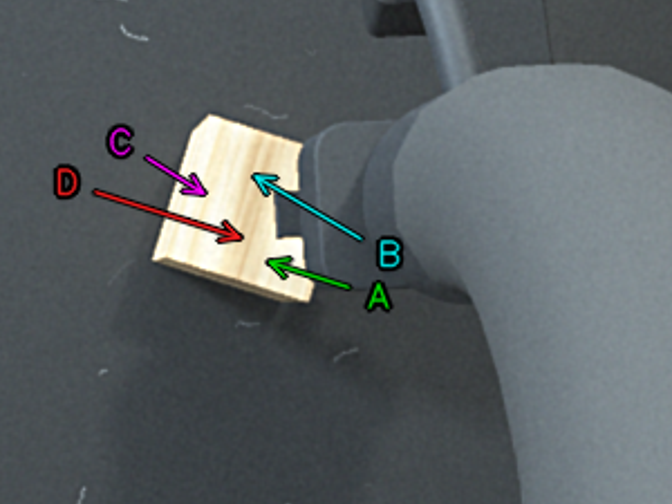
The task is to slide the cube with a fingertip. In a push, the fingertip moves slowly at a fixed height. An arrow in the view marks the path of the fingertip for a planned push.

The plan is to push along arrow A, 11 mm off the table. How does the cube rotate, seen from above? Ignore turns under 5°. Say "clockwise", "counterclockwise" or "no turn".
clockwise
